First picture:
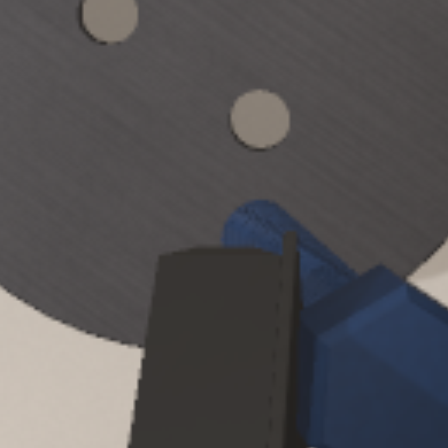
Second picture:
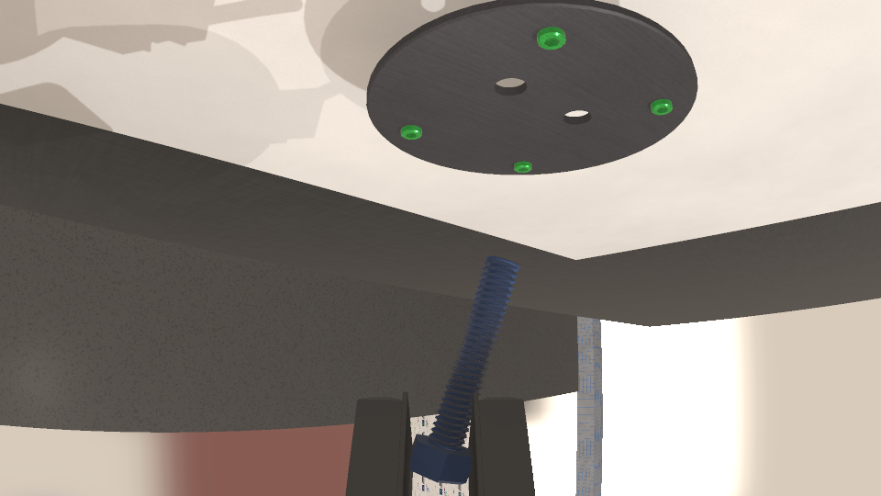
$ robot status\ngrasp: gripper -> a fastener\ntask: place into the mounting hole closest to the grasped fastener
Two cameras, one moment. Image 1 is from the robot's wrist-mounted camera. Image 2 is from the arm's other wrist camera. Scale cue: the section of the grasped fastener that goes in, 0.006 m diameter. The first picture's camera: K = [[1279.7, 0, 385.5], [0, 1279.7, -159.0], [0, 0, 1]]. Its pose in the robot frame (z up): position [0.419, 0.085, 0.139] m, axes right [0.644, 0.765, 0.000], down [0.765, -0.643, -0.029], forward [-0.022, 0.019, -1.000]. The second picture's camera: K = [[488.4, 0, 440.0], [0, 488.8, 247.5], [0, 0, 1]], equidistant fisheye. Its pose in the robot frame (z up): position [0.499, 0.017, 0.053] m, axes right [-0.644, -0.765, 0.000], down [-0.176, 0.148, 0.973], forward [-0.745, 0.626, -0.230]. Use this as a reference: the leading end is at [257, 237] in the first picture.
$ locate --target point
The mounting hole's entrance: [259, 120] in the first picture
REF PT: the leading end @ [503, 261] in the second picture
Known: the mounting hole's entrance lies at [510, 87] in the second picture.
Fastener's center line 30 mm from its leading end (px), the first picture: [368, 356]
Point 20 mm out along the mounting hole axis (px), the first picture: [237, 162]
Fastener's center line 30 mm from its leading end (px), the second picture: [446, 439]
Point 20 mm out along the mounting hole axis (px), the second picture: [516, 184]
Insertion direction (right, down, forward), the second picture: [0.00, -0.97, 0.23]
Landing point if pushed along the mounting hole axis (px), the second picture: [495, 79]
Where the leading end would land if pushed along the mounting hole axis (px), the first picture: [290, 145]

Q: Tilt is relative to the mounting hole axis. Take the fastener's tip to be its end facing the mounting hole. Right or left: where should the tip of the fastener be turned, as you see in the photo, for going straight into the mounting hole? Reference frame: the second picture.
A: left

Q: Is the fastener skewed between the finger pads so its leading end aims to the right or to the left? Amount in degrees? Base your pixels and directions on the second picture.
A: Right, 18°

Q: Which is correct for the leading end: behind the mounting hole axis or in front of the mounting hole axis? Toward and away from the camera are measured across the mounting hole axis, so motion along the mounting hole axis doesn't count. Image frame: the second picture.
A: In front

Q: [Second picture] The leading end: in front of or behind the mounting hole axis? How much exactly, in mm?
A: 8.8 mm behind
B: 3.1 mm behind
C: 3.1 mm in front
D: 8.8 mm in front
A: C

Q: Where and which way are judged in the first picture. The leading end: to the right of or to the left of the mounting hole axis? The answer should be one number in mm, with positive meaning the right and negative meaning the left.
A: 3.2

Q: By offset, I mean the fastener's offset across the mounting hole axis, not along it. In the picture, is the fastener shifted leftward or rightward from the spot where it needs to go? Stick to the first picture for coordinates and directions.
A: It's shifted rightward.
